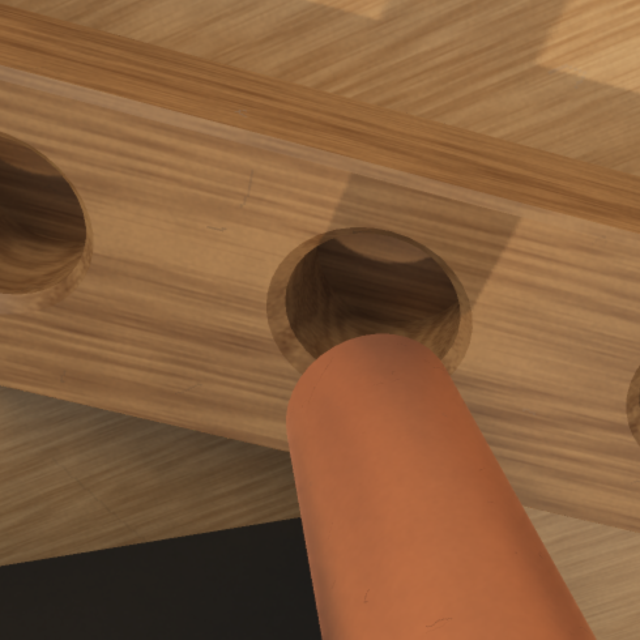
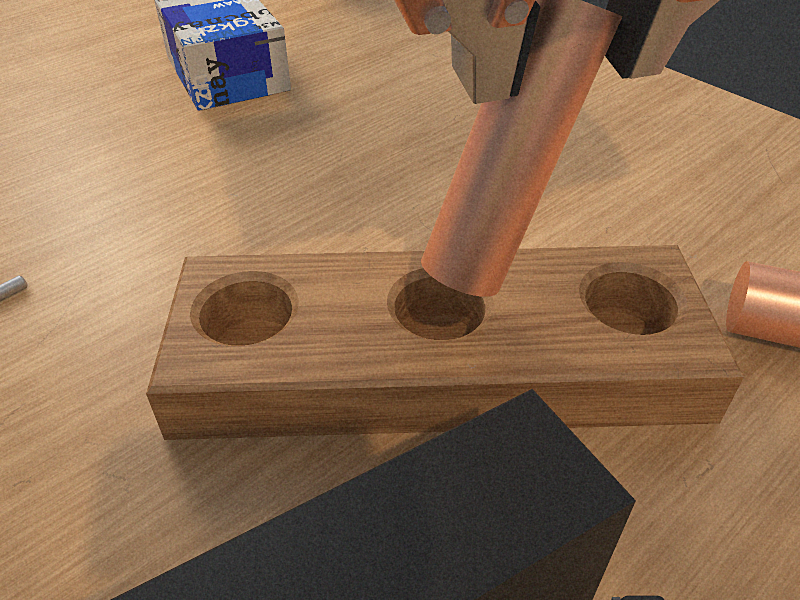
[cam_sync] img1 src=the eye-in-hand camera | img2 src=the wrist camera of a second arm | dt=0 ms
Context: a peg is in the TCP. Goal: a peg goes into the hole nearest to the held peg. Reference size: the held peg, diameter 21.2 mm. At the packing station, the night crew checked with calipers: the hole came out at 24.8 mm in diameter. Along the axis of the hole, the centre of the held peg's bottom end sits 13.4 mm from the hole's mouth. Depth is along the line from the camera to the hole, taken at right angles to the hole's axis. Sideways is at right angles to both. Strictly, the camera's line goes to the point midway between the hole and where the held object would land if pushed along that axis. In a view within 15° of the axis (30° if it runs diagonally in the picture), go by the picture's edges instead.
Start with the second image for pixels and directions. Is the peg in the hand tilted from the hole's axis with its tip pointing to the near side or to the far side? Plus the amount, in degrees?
18° to the near side
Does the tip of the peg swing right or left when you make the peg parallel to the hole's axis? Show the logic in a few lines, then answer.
Tip at (460, 274)
50 mm back along its center line: (540, 81)
If it were straight, that would be at (474, 91)
The difference has a component of 69.3 px right
At about 4.71 px/mm, that's 69.3 / 4.71 = 14.7 mm
Its tail end leans asin(14.7 / 50) = 17° that way, so its tip points left
Final answer: Right
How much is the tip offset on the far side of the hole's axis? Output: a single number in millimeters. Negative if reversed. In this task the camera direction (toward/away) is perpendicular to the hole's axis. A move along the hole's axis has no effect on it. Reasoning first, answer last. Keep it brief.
The second image: tip at (460, 274), hole at (440, 301)
The first image: tip at (372, 411), hole at (369, 318)
Let g be the gap along the axis, d the offset away from the second image's camera, and s the offset to the right in the second image
s ≈ 4.8 mm
In the second image it looks 7.2 mm out along the axis: 0.72 g + 0.69 d - 0.01 s = 7.2
In the first image it looks 10.7 mm out along the axis: 0.59 g - 0.81 d = 10.7
Solving: g = 13.4 mm, d = -3.5 mm
Final answer: -3.5
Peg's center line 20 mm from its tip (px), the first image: (402, 495)
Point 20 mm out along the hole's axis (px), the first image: (330, 411)
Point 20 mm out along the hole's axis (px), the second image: (443, 244)
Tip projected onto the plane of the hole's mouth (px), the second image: (457, 311)
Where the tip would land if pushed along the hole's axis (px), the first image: (394, 349)
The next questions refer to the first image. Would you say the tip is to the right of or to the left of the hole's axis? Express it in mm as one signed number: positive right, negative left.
4.8
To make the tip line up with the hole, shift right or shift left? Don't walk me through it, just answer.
Left
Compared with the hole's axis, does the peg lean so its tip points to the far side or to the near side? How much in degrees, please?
18° to the far side
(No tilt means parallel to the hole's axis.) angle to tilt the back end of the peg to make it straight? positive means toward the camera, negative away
-18°
